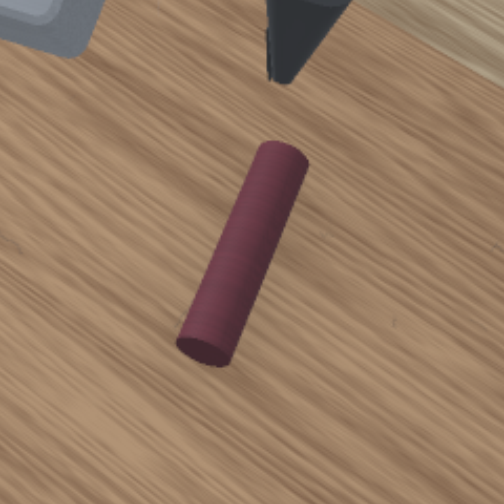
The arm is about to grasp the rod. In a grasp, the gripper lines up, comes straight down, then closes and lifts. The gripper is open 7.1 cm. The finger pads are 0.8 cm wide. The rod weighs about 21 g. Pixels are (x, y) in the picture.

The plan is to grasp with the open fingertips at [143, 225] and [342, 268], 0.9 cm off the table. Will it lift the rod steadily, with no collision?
Yes.
